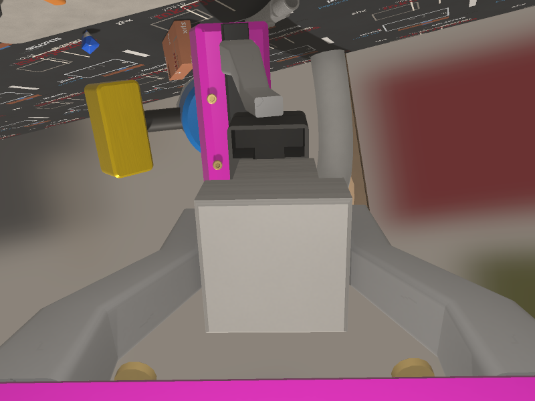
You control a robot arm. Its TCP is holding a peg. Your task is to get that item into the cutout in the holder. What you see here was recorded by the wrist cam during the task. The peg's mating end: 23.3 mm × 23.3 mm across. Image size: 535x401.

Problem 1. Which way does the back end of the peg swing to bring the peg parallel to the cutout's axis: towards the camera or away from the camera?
Away
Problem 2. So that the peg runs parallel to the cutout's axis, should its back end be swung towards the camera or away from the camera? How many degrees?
3° away
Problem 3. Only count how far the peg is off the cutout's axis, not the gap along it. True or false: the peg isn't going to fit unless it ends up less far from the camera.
True
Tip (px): [277, 194]
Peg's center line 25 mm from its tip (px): [276, 224]
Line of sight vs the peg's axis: 19°
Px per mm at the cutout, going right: 2.7
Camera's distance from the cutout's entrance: 17.0 cm
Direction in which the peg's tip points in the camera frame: [0.03, -0.34, 0.94]
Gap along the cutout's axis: 2.54 cm
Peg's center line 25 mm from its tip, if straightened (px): [277, 229]
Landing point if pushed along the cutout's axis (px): [277, 167]
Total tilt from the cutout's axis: 3°
